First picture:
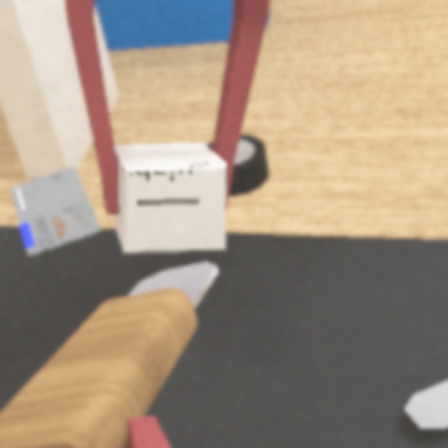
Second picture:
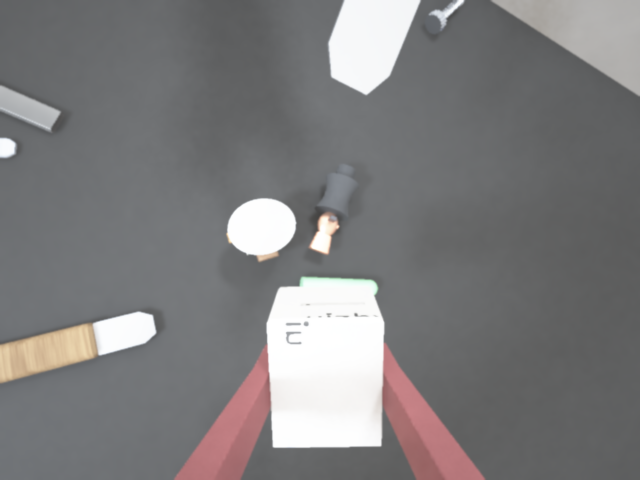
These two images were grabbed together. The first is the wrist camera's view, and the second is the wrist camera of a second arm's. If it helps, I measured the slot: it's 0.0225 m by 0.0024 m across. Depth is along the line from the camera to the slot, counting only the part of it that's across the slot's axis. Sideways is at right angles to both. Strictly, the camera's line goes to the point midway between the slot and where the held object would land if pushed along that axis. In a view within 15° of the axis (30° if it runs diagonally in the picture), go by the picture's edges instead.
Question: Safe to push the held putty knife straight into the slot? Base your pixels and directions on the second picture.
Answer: Not yet. Swing the held putty knife's rear end 23 deg left, pivoting on its leading end. Twist it 18 deg clockwise, as seen from its rear end. Shift the held putty knife 5.9 mm left and 1.3 mm toward the camera. Then slide it straight in.

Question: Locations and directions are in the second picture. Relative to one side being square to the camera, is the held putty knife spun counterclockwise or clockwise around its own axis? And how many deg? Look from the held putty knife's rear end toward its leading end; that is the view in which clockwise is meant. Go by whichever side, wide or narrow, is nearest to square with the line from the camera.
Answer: Counterclockwise, 18 deg
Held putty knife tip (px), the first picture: (185, 267)
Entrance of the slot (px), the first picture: (168, 202)
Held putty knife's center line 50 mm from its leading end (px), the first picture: (133, 336)
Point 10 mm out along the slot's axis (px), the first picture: (172, 208)
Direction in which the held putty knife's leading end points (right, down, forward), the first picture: [0.38, -0.21, 0.90]
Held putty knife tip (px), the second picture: (349, 86)
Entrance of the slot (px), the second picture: (332, 303)
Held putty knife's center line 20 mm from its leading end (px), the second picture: (374, 20)
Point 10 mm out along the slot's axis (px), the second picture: (332, 276)
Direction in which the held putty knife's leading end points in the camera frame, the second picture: [-0.37, 0.91, 0.19]
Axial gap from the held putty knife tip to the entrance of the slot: 71.5 mm
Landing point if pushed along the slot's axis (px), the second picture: (349, 302)
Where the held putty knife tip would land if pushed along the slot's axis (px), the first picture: (151, 205)
